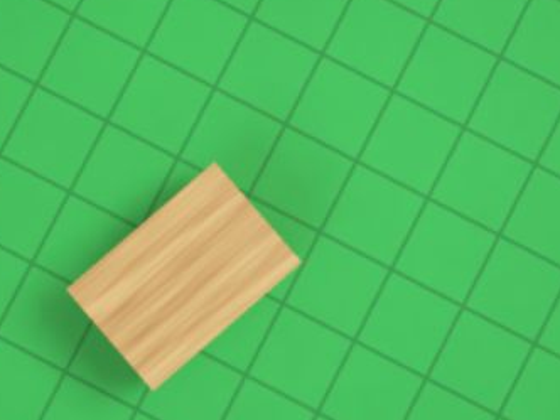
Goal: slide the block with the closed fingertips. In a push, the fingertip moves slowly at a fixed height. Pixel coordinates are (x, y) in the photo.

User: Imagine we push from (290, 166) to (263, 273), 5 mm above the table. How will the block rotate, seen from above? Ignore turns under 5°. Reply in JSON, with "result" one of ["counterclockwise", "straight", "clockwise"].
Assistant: {"result": "clockwise"}
